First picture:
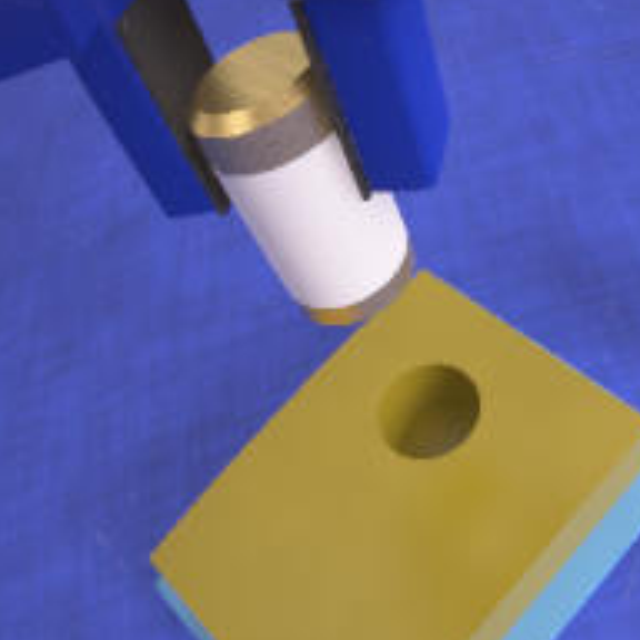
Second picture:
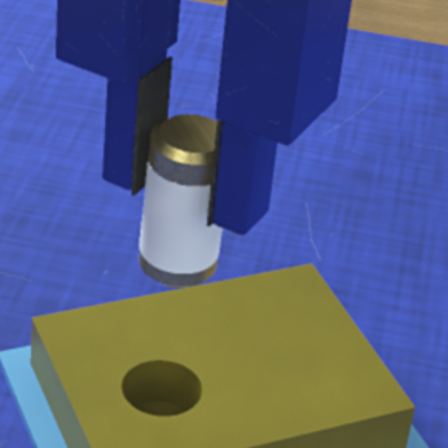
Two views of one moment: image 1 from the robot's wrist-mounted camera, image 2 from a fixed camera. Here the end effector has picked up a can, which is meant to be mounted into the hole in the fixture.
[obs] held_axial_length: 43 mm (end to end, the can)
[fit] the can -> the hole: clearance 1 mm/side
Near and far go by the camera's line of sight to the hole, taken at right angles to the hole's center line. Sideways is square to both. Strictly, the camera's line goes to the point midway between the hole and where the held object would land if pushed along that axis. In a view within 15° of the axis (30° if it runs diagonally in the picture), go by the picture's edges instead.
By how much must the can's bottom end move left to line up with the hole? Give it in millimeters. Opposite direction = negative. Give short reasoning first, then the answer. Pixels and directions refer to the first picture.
Bottom at x=357, y=280, hole at x=428, y=410
Gap along the axis ≈ 44.3 mm
Pushed straight in, it lands at x=423, y=409
Its miss has a component of 4.2 px left
Scale that way ≈ 4.69 px/mm
Offset = 4.2 / 4.69 = 0.9 mm
Answer: -0.9
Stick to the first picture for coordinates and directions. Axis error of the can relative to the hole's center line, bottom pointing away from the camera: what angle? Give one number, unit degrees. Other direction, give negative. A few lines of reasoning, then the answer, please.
If it were straight, the can would be seen about 43° from end-on
It's seen about 45° from end-on
Its upper end leans 45 - 43 = 2° farther from the camera, so its bottom points closer to the camera
Answer: -2
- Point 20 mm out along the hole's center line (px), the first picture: x=402, y=360
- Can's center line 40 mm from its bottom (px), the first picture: x=262, y=89
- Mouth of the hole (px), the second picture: x=161, y=387
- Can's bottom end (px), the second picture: x=176, y=266
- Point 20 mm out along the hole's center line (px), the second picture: x=167, y=333
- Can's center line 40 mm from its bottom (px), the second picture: x=192, y=143
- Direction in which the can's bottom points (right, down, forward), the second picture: [-0.12, 0.81, 0.58]
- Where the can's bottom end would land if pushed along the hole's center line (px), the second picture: x=165, y=390
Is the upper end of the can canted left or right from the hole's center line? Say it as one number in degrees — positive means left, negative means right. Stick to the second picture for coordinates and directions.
-1
